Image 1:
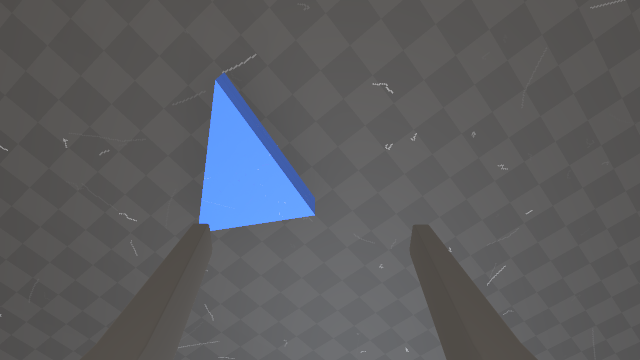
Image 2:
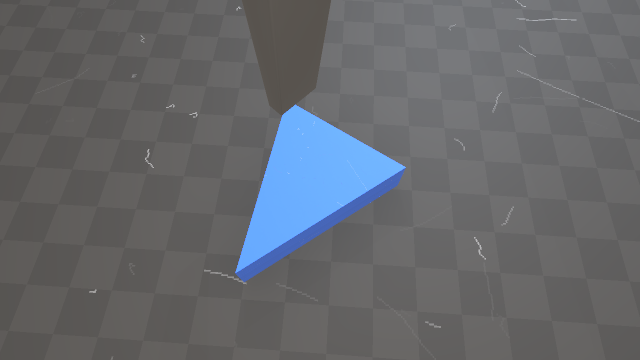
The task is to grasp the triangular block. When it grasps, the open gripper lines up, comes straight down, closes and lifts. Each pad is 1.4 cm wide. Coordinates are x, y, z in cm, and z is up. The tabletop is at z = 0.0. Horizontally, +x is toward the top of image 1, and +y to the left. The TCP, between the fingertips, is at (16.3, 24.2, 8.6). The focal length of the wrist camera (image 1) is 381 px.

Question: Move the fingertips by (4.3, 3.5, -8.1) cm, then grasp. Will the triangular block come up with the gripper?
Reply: Yes

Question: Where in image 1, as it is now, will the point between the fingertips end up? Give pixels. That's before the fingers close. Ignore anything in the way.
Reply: (243, 76)

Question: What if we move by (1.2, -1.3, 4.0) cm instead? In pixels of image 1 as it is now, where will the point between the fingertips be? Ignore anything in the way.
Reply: (358, 285)

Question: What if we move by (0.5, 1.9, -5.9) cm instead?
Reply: (274, 162)
